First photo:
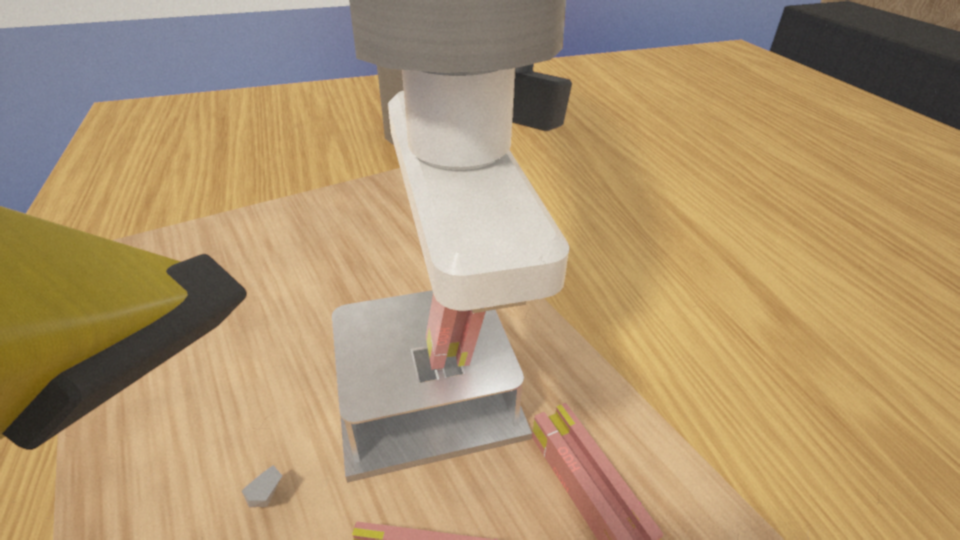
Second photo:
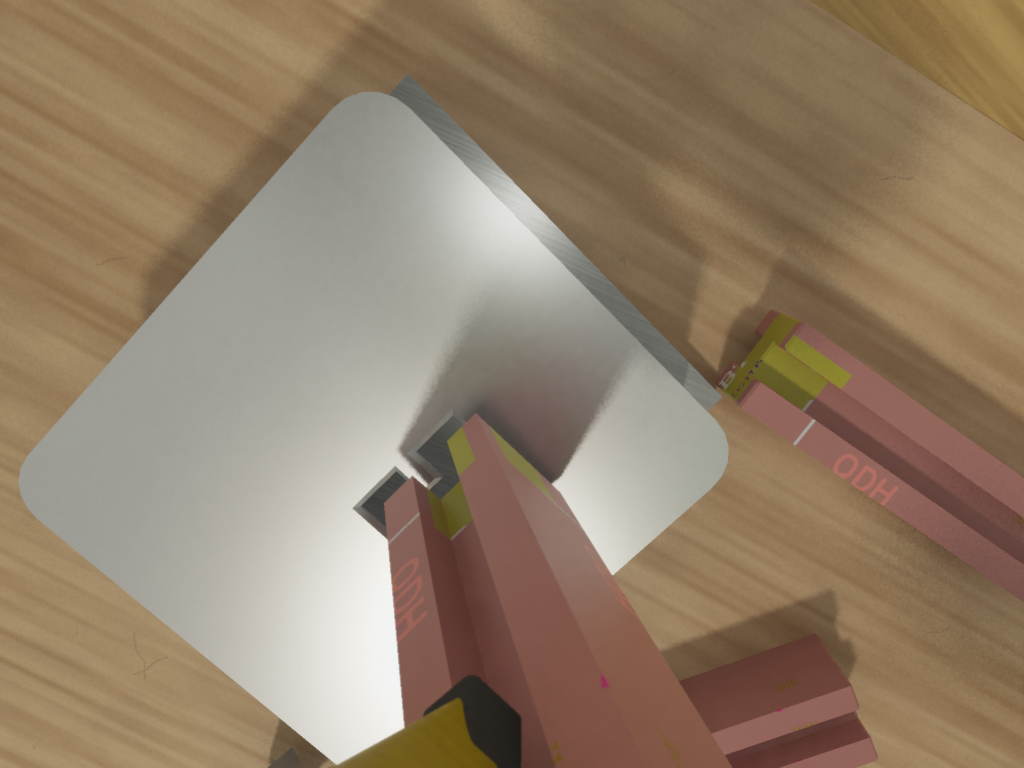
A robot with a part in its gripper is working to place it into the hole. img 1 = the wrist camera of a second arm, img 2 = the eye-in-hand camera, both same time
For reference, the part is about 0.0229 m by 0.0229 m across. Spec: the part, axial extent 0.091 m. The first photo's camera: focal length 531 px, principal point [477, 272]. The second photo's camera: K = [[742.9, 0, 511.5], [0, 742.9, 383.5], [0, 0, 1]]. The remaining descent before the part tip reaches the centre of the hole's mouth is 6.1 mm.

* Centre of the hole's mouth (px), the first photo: [437, 361]
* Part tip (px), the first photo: [447, 351]
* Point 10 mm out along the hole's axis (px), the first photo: [436, 349]
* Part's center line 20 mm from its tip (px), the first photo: [451, 332]
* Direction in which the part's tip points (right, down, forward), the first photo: [-0.17, 0.66, 0.74]
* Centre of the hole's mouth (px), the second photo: [454, 508]
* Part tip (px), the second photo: [473, 496]
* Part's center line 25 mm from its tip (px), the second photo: [498, 565]
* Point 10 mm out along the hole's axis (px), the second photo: [449, 530]
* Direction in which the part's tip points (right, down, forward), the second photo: [-0.20, -0.28, 0.94]
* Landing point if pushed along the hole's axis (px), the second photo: [476, 484]
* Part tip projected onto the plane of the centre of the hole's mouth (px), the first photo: [447, 358]
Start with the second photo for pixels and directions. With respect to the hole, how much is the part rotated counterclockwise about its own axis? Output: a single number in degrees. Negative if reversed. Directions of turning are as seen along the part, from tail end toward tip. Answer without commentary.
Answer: -2
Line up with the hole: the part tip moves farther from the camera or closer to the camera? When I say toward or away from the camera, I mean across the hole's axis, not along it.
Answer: Farther
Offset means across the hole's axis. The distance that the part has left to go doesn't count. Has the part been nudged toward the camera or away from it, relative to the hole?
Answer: Toward it
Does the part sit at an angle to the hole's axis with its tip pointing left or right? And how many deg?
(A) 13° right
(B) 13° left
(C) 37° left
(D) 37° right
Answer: B
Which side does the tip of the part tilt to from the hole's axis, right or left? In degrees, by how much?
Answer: 13° left
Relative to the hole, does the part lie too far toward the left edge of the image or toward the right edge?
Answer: It lies too far toward the right edge.
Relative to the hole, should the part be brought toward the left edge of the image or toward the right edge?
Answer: It should be brought toward the left edge.
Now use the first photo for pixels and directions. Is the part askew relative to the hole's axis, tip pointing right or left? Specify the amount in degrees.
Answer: 8° left
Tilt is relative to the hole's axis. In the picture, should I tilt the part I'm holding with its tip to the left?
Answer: No
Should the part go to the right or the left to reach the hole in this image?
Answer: The left
